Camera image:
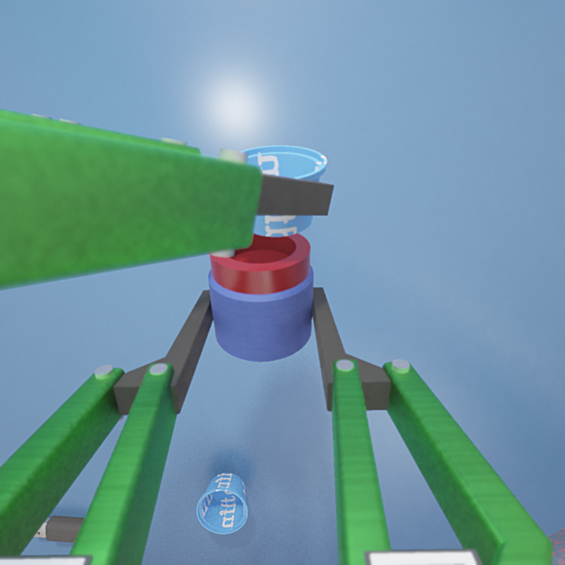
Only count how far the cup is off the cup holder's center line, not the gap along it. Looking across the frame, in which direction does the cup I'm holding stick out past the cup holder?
To the right.
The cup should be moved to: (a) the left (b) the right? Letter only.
a
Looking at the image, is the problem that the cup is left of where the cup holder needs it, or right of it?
It's right of it.
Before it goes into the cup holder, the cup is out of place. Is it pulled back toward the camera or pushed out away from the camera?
Pulled back
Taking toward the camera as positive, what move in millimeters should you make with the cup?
-2.0 mm
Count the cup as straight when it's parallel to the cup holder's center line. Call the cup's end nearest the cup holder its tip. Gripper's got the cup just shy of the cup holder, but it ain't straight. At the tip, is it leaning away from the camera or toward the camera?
Away
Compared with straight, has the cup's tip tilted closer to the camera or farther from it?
Farther from the camera.
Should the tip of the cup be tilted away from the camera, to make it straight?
No
